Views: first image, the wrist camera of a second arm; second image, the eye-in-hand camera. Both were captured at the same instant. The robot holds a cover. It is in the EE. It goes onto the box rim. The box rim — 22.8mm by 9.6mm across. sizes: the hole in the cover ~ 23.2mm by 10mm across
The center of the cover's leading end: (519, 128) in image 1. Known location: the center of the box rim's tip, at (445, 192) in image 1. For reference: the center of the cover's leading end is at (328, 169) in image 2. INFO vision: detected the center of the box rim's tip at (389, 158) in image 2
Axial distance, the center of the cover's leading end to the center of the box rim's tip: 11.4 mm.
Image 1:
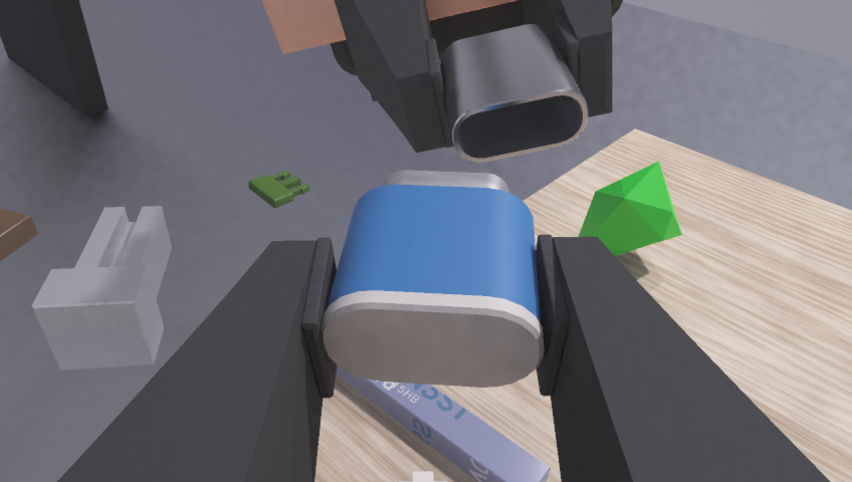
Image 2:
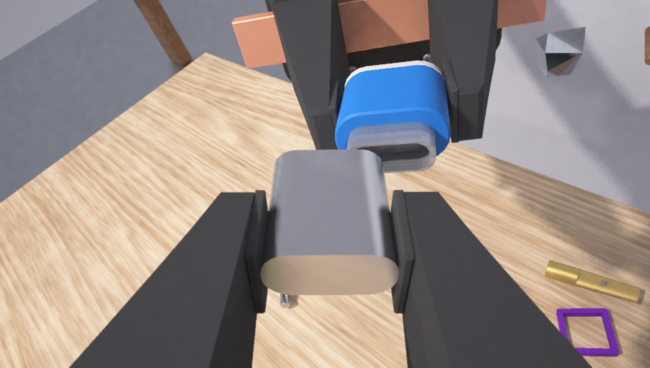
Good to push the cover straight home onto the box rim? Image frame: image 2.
Not yet. Tilt the cover's back end 8 deg to the left, pivoting on its leading end. Roll it 11 deg anticlockwise, as seen from its back end. Move the cover 14.3 mm to the right and 3.4 mm further from the camera. Then slide it straight on.
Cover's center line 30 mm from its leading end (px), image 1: (496, 58)
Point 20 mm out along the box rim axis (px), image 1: (451, 131)
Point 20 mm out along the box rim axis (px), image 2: (386, 214)
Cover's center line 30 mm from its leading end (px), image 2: (329, 275)
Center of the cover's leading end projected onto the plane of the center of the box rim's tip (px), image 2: (334, 140)
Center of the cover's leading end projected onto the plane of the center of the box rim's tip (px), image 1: (521, 164)
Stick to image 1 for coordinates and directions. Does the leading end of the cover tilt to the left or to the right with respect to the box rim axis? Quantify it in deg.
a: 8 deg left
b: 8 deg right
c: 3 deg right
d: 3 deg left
b
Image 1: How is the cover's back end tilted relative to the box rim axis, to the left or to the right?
Left
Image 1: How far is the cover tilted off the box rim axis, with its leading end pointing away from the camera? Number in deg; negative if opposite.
-2
